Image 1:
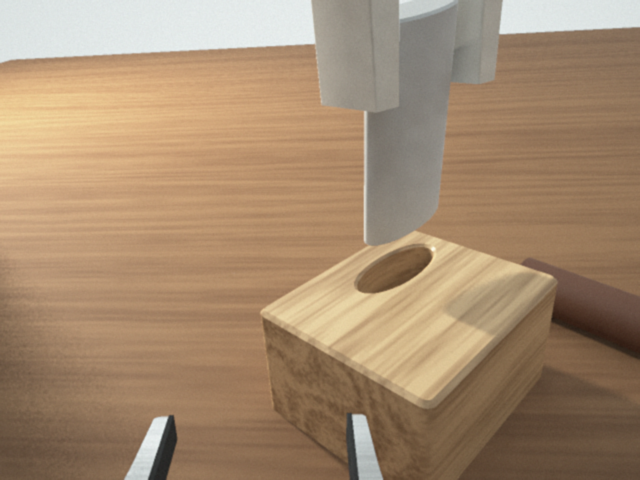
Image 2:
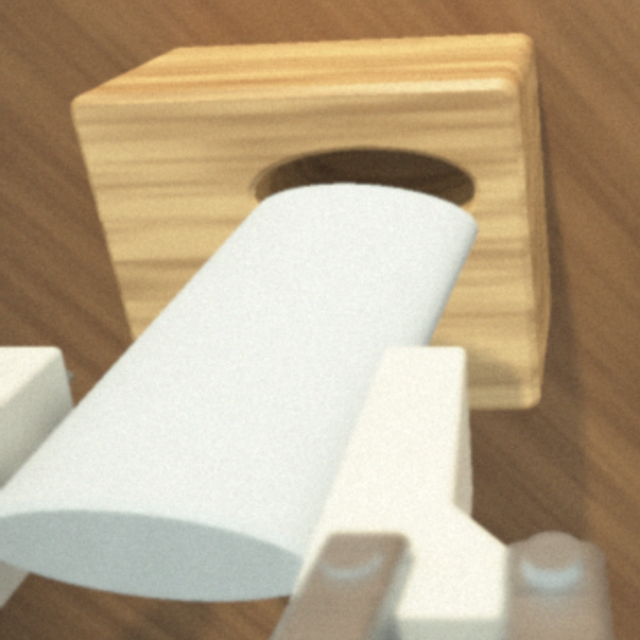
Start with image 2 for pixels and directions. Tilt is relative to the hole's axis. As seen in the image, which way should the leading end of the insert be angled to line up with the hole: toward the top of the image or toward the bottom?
bottom
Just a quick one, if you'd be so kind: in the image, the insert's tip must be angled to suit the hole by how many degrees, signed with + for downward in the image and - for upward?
+6.4°
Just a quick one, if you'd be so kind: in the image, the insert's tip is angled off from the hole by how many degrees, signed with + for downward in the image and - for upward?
-6.4°
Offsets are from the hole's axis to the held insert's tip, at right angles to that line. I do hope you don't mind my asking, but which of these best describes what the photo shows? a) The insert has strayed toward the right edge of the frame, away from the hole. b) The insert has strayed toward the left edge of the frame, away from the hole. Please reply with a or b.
a
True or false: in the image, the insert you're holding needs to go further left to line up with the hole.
True
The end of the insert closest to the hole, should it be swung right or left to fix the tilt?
It should be swung left.
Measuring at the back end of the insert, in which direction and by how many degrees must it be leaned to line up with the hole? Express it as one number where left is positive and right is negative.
-5.4°
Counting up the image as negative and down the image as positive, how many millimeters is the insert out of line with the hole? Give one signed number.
-1.3 mm
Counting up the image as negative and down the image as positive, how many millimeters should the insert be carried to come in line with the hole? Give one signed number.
+1.3 mm
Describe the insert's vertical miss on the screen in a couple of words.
Too far up
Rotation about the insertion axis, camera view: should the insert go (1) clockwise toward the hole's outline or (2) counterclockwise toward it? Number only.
2
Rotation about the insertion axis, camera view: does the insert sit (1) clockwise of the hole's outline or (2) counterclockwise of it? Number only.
1
